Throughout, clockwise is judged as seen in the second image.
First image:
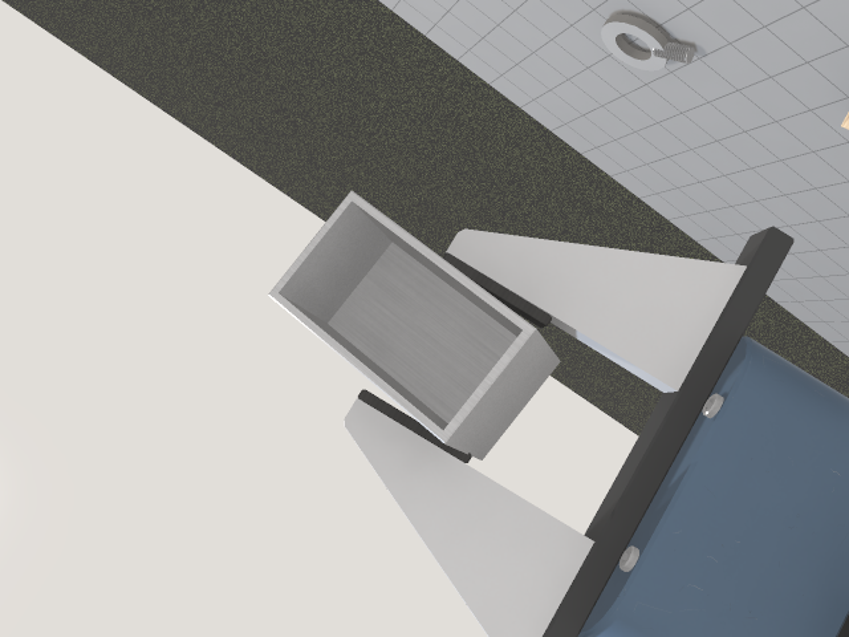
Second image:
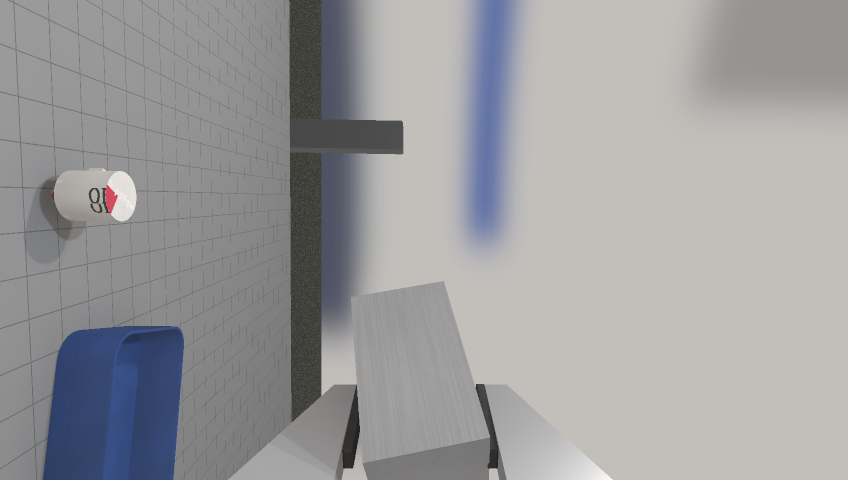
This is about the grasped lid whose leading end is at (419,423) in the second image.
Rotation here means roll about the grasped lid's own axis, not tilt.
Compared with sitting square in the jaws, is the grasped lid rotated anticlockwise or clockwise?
Anticlockwise

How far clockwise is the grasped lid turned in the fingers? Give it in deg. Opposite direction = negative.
-9.5

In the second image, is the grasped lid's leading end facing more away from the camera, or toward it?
Away
